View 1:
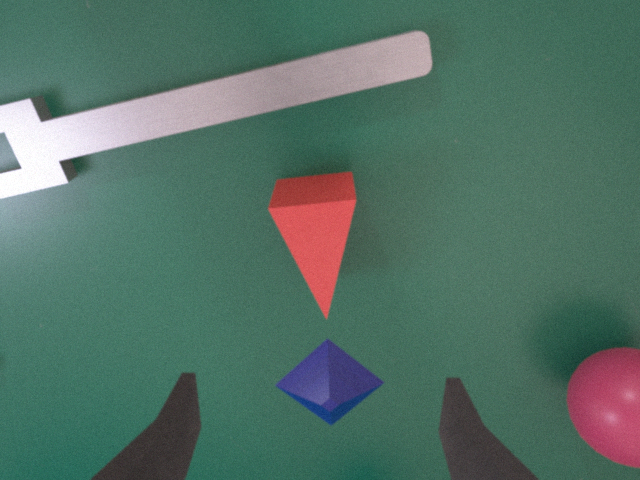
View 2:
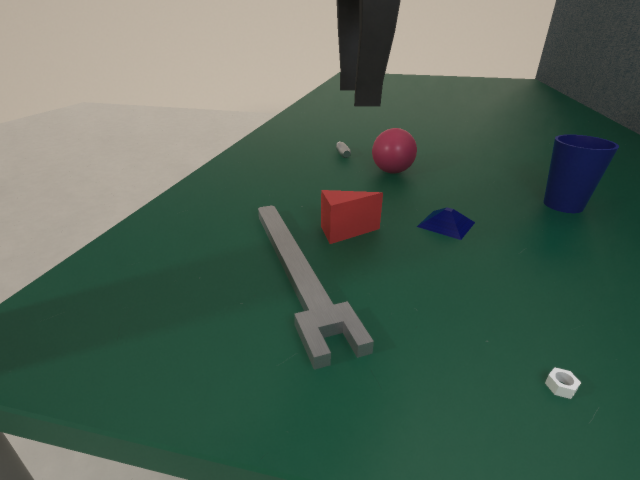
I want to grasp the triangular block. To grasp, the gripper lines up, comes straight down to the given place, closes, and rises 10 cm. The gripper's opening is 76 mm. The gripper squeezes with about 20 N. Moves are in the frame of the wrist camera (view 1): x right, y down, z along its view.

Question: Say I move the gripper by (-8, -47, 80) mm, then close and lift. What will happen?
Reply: The fingers miss it, and close on air.

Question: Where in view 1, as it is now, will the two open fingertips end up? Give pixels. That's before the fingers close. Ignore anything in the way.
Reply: (221, 247) and (383, 250)

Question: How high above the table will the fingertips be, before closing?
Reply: 52 mm

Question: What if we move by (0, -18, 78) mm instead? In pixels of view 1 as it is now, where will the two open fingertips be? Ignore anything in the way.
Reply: (238, 308) and (401, 311)

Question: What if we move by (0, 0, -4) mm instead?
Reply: (195, 405) and (445, 410)
